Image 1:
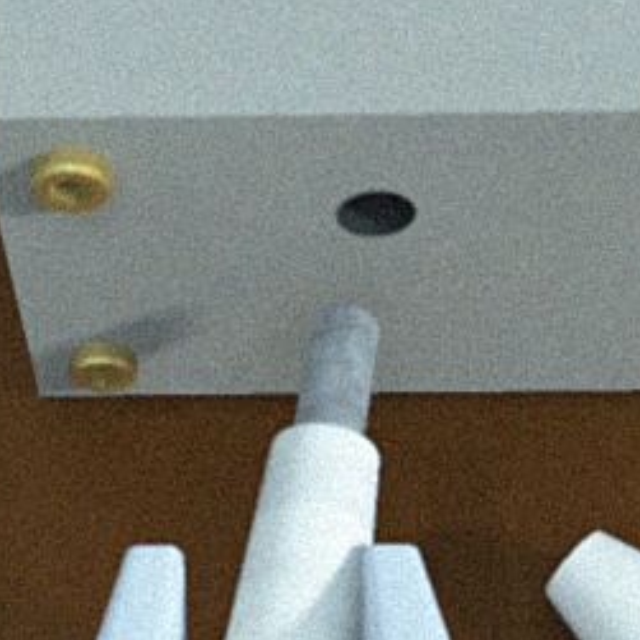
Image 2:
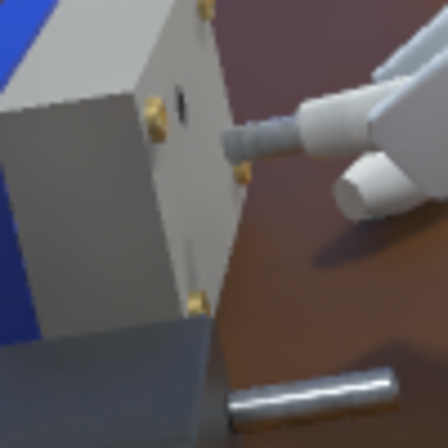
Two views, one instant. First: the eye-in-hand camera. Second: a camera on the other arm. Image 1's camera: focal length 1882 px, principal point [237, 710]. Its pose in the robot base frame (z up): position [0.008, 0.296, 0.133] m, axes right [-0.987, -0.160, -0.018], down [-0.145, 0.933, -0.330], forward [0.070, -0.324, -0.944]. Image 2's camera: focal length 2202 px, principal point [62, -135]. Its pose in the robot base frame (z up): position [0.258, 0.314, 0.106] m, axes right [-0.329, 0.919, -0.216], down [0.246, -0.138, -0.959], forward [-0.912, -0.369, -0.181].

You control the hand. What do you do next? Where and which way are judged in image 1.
Tilt the held insert's back end 8° right and 6° farther from the camera, pivoting on its tip. Move the held insert 2.3 mm right and 5.4 mm closer to the camera. Then slide it straight in.
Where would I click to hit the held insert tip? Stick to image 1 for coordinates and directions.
[345, 325]
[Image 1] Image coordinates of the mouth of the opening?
[376, 214]
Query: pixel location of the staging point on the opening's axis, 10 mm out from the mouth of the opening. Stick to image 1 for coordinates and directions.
[380, 346]
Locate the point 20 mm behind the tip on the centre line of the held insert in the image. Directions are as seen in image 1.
[305, 580]
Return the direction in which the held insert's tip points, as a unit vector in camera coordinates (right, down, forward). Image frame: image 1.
[0.15, -0.90, 0.41]
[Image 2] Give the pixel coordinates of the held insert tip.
[229, 147]
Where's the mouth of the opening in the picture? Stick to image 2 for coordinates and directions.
[181, 106]
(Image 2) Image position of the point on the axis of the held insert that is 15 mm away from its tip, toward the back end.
[344, 125]
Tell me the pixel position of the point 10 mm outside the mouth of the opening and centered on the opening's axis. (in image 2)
[260, 94]
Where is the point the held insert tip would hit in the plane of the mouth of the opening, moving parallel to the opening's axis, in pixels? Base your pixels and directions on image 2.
[188, 153]
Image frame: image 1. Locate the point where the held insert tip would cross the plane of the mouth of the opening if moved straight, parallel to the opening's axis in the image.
[343, 260]
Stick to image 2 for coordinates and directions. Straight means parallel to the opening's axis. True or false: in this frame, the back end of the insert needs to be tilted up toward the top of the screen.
False
